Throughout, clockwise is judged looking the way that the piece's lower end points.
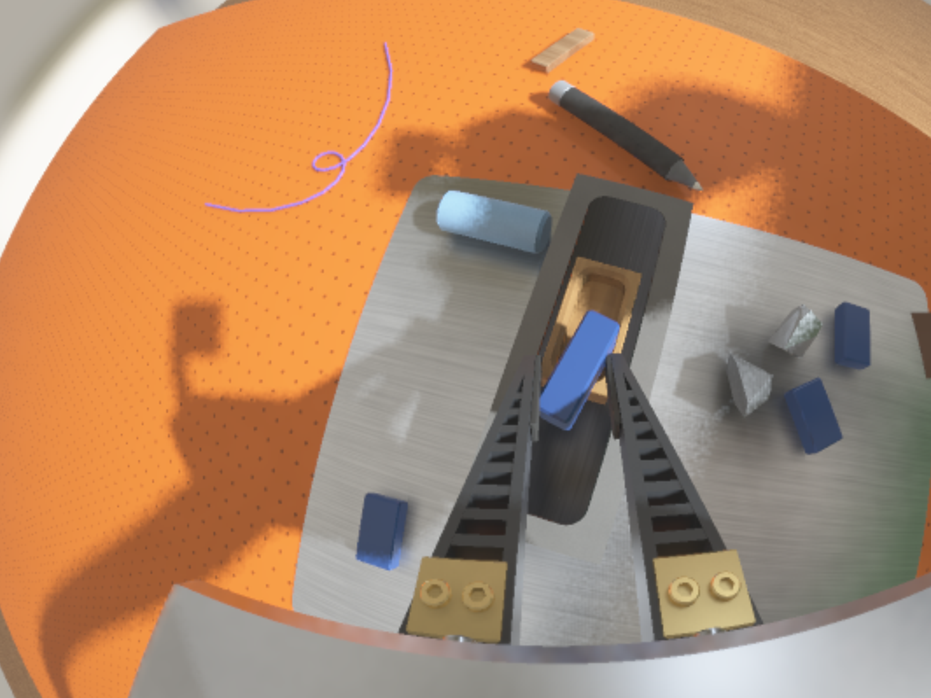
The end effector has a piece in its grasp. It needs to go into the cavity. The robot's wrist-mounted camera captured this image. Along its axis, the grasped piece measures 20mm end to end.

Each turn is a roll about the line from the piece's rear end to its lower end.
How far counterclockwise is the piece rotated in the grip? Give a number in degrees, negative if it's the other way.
-29
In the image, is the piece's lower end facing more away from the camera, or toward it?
away
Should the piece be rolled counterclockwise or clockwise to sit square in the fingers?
counterclockwise
